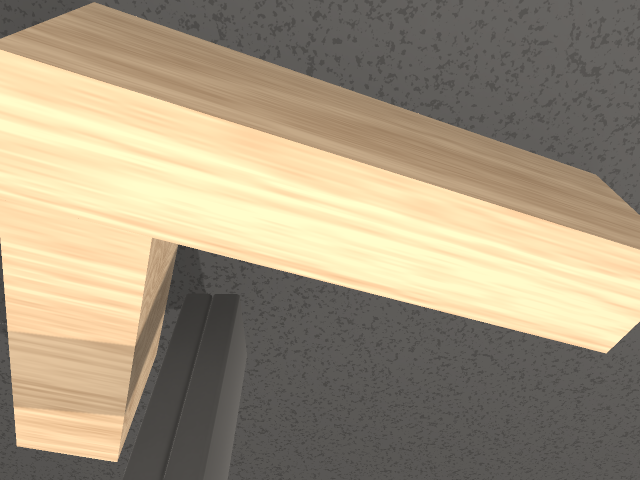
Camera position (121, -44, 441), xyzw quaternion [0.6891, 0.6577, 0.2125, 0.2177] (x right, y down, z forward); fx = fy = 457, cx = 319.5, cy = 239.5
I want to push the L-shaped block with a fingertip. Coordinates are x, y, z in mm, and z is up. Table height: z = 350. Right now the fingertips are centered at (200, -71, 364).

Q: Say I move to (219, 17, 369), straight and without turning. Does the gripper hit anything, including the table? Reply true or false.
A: false

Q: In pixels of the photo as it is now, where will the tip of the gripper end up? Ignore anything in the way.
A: (579, 382)

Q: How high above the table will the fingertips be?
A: 19 mm

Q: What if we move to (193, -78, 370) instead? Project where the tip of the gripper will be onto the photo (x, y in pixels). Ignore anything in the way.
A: (177, 322)

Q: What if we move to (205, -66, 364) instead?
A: (241, 340)

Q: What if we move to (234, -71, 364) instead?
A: (239, 412)
